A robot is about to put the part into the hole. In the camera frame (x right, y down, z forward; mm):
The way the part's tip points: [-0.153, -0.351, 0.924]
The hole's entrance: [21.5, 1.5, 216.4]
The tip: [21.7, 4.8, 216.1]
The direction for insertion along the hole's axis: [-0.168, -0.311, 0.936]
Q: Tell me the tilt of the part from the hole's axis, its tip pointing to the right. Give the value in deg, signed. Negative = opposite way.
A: 0.9

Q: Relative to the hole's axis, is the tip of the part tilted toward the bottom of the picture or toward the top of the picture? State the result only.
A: Up

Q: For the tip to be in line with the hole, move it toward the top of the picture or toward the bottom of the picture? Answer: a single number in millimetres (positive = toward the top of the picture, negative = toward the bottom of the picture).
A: 3.0
